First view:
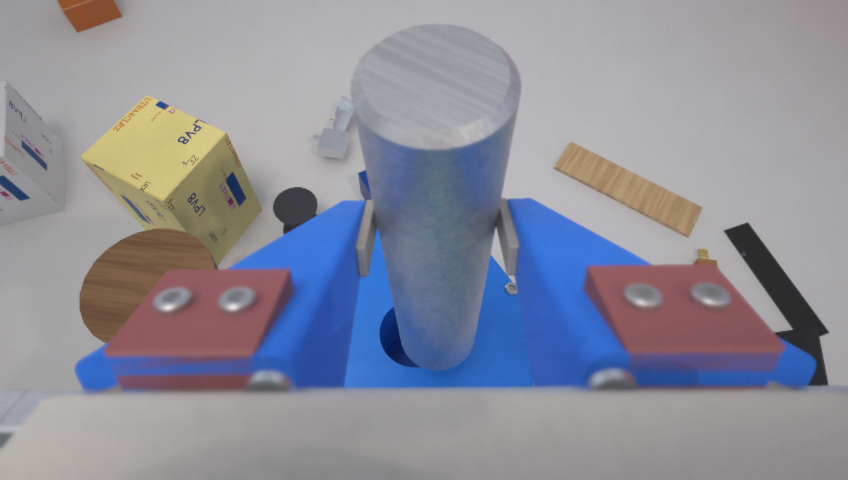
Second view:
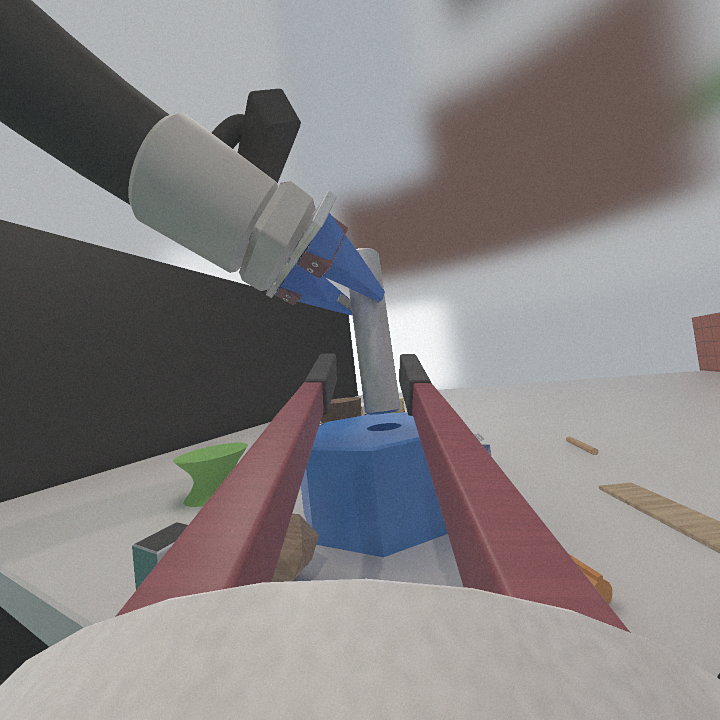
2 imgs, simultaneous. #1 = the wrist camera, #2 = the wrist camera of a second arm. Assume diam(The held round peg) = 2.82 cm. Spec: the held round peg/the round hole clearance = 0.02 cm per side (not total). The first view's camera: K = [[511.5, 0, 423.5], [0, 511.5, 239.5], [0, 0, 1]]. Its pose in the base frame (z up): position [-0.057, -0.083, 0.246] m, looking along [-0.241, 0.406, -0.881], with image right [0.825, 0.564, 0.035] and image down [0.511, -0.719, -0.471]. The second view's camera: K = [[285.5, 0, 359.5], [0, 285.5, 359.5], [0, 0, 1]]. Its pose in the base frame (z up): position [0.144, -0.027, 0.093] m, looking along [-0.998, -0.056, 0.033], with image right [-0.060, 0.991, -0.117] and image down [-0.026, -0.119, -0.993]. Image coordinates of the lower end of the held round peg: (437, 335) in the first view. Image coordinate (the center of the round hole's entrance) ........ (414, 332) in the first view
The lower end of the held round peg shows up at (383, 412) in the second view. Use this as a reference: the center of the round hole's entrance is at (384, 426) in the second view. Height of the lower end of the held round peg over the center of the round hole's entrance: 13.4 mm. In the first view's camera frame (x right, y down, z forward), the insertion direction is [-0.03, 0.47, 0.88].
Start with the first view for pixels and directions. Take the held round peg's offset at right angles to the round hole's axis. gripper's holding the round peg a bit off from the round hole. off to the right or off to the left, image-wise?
to the right
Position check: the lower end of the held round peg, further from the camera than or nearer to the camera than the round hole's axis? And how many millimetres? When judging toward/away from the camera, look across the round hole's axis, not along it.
Nearer, 4.2 mm
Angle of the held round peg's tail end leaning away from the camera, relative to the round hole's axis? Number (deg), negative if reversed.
1
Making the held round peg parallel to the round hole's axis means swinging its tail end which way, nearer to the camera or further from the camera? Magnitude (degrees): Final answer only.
Nearer, 1 degree
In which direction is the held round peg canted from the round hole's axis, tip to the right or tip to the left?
Right
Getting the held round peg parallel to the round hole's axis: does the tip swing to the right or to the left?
Left
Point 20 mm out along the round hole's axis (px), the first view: (415, 316)
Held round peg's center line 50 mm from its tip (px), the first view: (437, 279)
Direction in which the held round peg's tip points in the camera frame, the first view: [0.03, 0.49, 0.87]
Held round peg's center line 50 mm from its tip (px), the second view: (374, 349)
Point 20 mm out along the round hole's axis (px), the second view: (381, 402)
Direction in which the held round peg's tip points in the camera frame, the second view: [0.13, 0.99, -0.10]
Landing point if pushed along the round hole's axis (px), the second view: (385, 429)
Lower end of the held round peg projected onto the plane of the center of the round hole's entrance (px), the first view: (435, 345)
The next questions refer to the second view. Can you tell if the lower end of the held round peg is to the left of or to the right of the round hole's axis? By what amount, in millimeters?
Right, 0.6 mm
